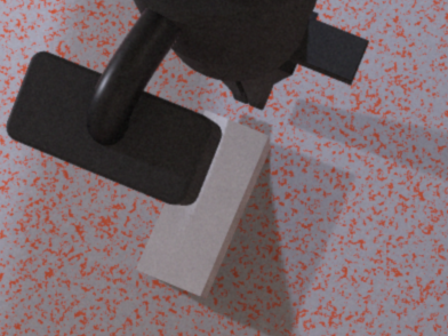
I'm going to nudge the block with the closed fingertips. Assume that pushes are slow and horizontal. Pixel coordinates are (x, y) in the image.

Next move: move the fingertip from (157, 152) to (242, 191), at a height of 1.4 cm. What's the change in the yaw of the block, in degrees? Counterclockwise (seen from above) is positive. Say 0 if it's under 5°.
-41
